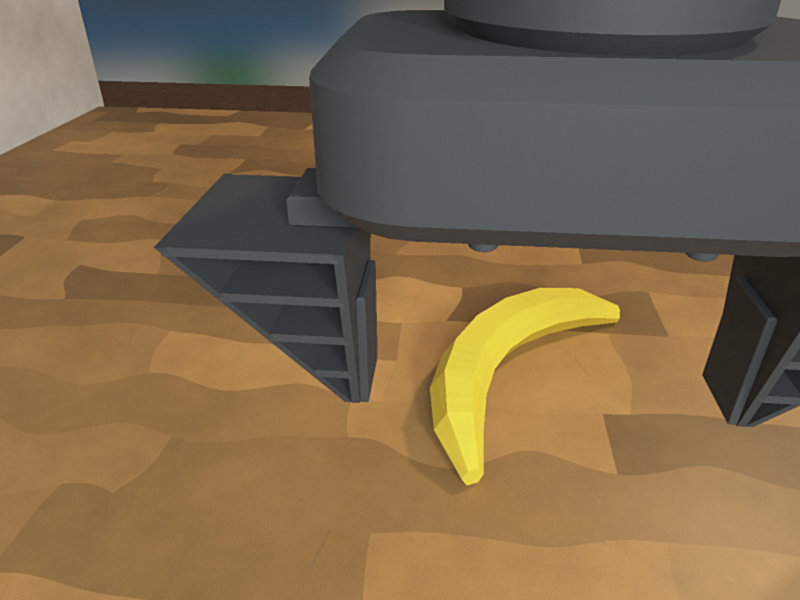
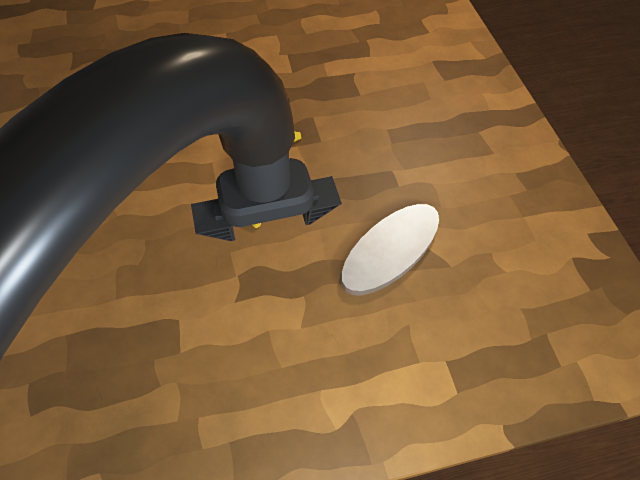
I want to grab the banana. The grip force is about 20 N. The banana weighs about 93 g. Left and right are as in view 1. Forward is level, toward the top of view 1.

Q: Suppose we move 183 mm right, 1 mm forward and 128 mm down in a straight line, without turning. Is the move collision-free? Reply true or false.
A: false
